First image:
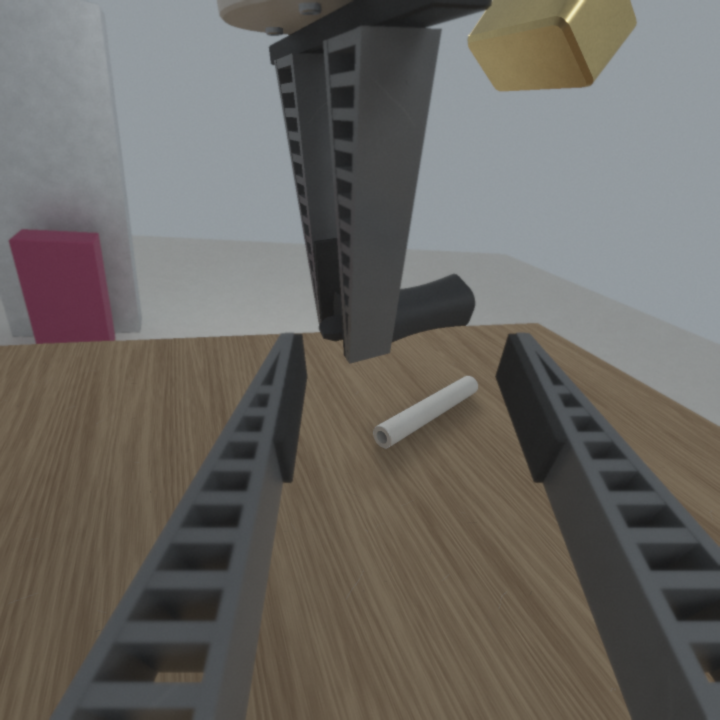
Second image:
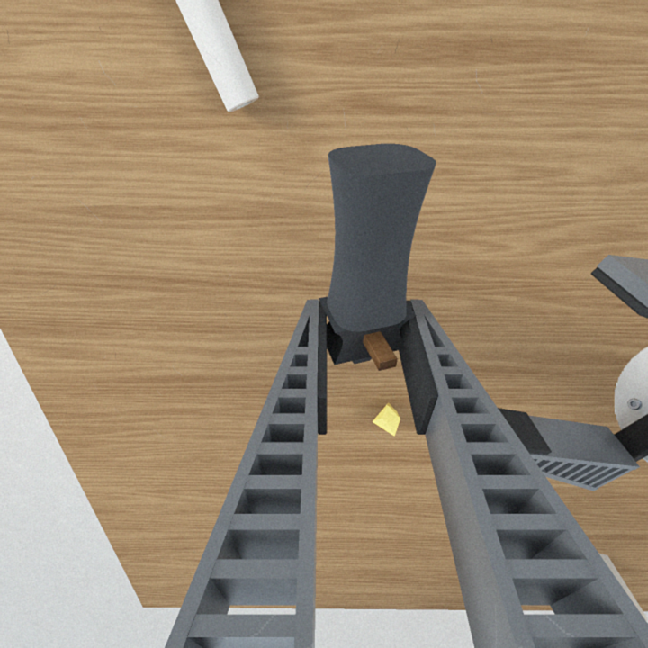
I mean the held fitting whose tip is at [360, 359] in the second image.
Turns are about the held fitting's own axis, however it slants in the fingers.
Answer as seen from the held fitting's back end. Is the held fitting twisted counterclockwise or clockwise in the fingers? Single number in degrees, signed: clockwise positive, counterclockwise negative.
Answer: -17
